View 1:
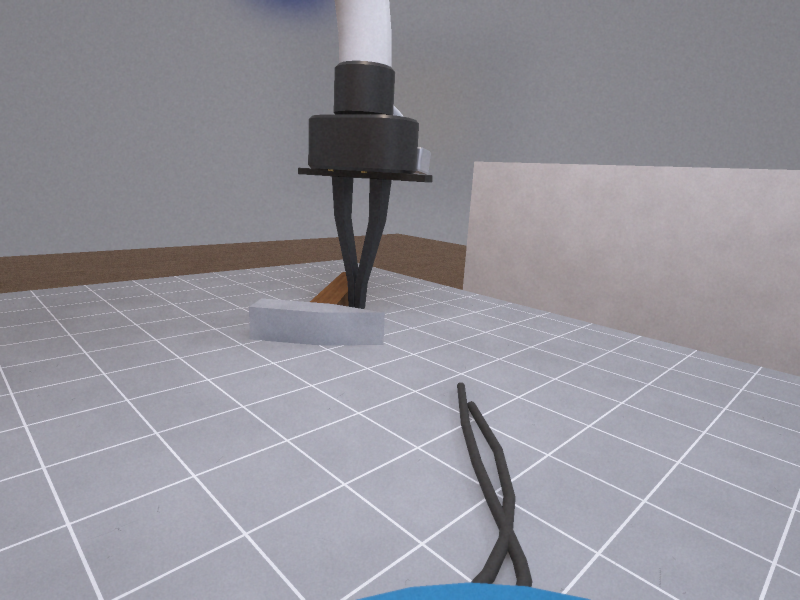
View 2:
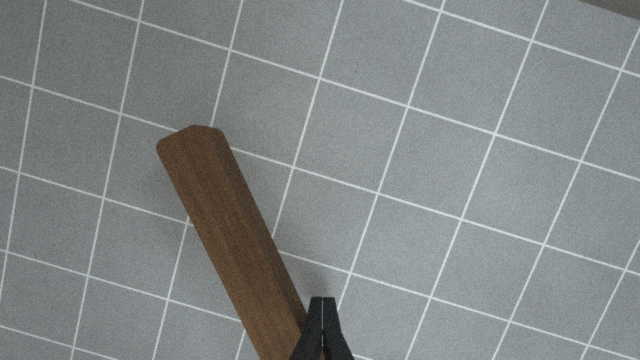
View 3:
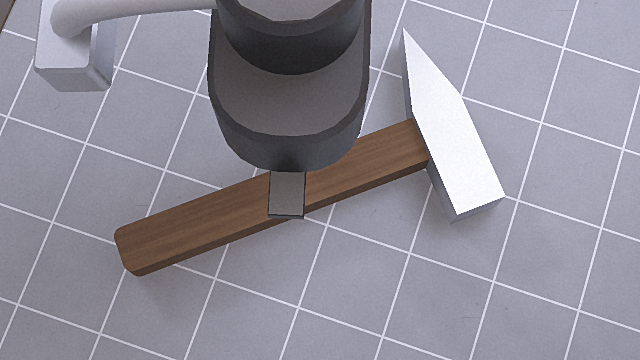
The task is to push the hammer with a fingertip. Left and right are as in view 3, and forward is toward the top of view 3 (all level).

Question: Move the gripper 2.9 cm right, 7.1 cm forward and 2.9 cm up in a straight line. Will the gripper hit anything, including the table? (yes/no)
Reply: no
